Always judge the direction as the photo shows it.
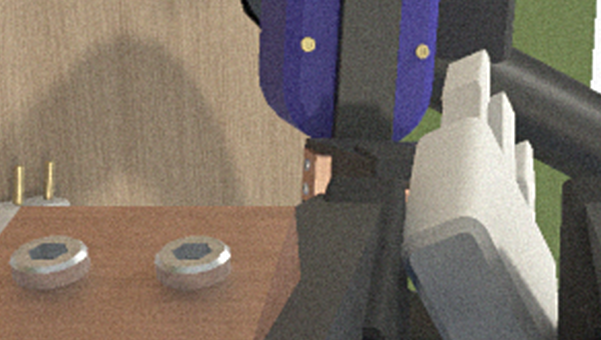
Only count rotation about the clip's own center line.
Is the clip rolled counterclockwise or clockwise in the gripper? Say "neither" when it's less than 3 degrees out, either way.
counterclockwise

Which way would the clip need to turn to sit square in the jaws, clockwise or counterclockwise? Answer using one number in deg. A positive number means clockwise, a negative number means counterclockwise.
+24.3
